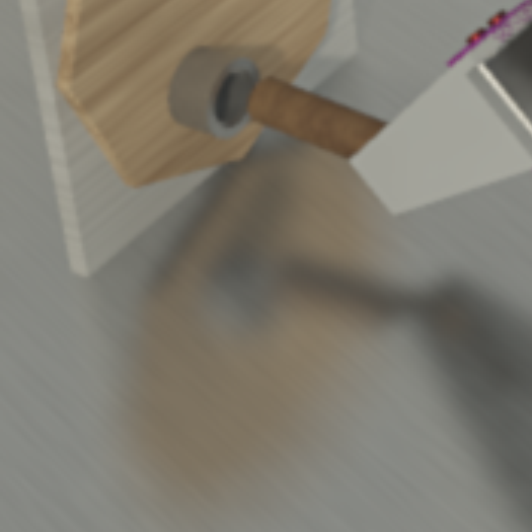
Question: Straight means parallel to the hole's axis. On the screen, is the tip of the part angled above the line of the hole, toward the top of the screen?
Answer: Yes
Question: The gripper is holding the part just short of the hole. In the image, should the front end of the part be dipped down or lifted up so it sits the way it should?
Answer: down
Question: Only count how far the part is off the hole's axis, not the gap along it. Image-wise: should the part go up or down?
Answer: Down
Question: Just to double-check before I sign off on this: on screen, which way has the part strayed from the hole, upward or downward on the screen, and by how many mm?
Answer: Upward, 2 mm
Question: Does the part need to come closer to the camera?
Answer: Yes.
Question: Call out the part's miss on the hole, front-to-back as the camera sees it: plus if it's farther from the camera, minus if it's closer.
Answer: +8 mm
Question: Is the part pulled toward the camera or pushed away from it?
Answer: pushed
